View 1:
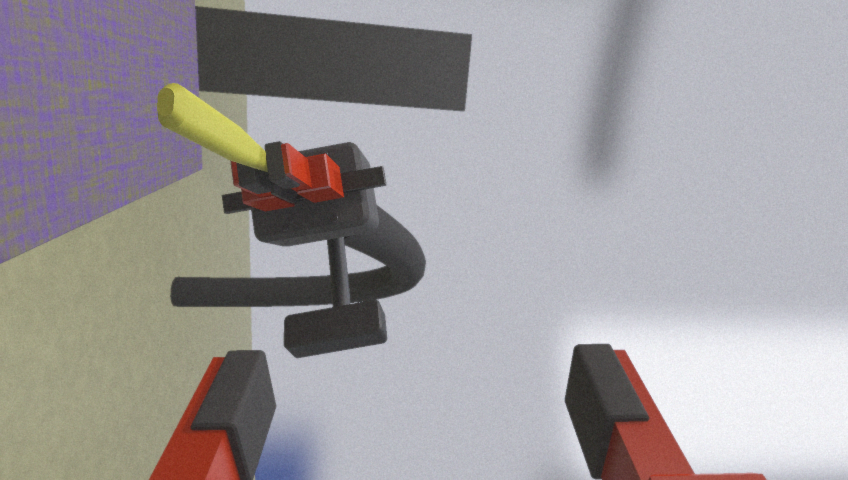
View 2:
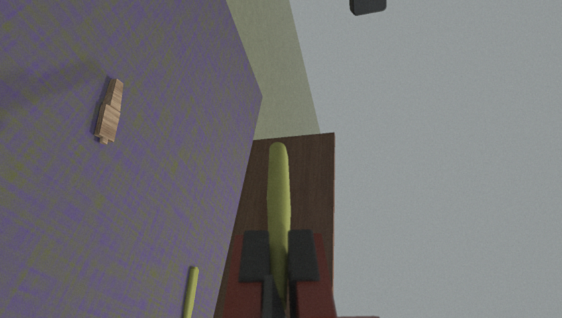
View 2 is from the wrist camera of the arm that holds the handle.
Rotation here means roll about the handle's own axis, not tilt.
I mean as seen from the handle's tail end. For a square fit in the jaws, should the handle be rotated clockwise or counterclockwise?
Clockwise
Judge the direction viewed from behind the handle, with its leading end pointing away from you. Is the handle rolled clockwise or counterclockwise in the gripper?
Counterclockwise
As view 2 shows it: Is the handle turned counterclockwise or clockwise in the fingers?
Counterclockwise
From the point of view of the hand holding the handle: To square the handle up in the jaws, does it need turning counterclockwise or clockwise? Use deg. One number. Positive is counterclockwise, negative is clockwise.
-12
